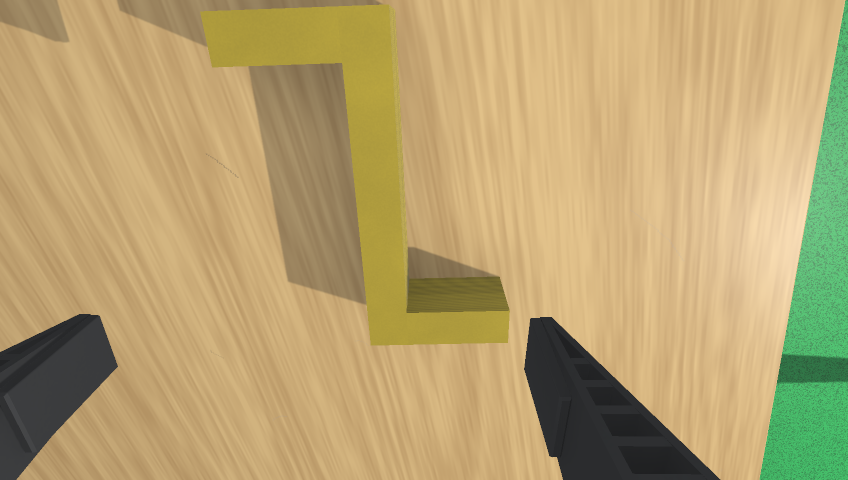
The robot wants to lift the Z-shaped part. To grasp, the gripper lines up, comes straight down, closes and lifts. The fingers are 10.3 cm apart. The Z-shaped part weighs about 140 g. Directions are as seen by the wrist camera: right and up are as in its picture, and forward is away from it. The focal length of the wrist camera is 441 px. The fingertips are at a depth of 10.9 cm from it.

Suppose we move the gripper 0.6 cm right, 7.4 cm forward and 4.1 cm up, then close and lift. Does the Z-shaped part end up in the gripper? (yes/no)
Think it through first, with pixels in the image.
Open fingertips: [252, 200] and [500, 202]
Their height above the table: 3.8 cm
Way in: clear.
Between the pads: nothing. They close 0.4 cm short of it.
Answer: no

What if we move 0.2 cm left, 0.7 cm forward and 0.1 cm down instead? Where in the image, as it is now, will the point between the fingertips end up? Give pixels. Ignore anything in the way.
[317, 339]

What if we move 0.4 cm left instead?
[302, 342]

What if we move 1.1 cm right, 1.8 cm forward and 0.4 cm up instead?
[370, 313]

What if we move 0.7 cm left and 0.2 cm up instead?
[288, 333]
